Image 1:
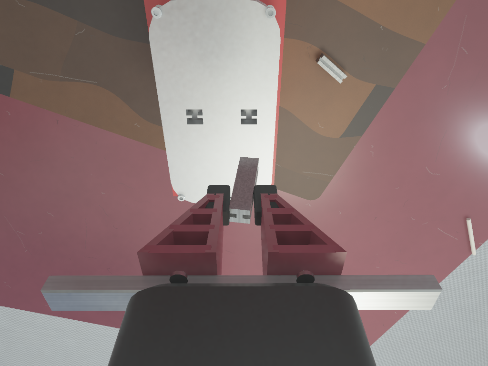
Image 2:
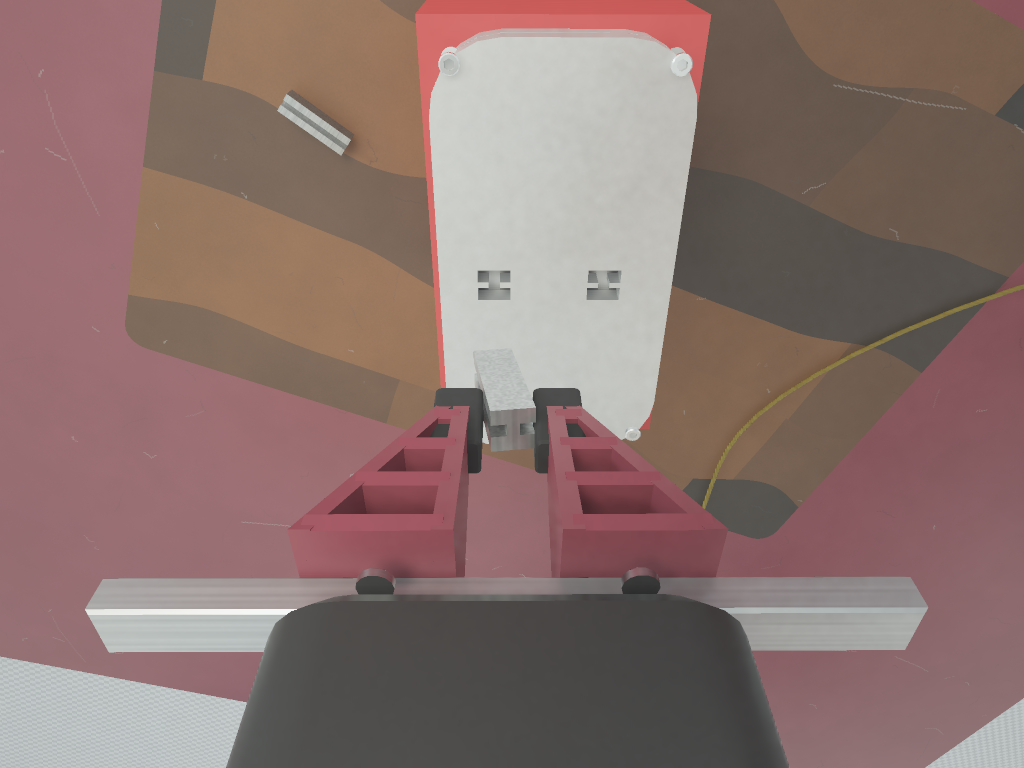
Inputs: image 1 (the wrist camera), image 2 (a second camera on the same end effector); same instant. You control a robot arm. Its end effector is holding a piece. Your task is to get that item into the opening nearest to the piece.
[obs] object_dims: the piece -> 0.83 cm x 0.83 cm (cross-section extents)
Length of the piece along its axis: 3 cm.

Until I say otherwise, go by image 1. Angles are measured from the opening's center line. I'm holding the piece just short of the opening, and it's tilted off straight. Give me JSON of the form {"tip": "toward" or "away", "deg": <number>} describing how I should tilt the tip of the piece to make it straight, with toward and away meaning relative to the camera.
{"tip": "away", "deg": 11}

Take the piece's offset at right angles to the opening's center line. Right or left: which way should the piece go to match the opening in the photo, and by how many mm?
Right, 0.6 mm

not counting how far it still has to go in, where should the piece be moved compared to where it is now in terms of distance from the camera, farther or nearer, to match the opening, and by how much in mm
nearer, 3.0 mm

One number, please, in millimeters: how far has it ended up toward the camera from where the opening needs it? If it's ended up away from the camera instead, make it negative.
-3.0 mm

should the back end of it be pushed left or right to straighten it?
right

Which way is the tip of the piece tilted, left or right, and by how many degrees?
Right, 9 degrees

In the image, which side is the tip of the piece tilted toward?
Right
